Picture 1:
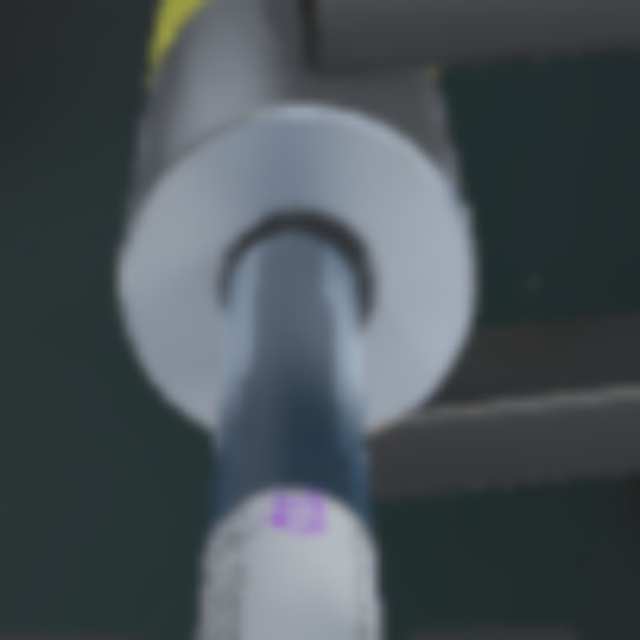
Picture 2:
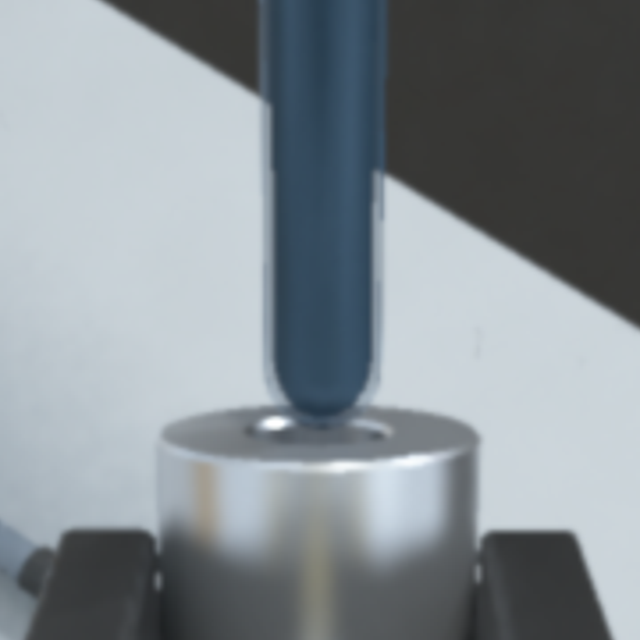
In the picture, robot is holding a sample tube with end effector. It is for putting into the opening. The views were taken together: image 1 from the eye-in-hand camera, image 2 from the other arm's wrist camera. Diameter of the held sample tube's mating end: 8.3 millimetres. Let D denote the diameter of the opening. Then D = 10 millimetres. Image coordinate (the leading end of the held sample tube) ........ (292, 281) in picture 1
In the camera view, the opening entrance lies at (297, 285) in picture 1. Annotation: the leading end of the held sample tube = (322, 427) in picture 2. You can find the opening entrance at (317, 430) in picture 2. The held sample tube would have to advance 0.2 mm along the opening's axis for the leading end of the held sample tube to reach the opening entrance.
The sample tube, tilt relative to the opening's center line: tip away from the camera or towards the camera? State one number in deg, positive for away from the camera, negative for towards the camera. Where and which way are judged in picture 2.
-1
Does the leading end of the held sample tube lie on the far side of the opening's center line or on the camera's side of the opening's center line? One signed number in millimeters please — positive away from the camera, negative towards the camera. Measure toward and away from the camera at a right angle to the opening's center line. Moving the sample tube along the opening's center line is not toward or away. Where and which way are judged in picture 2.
+0.3
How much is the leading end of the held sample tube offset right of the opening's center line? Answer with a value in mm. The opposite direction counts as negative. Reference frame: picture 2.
+0.3
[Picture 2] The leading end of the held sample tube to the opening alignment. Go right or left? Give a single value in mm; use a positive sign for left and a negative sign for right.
+0.3
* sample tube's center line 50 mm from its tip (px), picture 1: (289, 583)
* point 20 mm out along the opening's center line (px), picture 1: (300, 386)
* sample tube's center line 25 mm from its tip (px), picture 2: (322, 58)
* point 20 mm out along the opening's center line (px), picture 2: (318, 139)
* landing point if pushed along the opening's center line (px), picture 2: (322, 429)
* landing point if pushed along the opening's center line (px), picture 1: (292, 280)
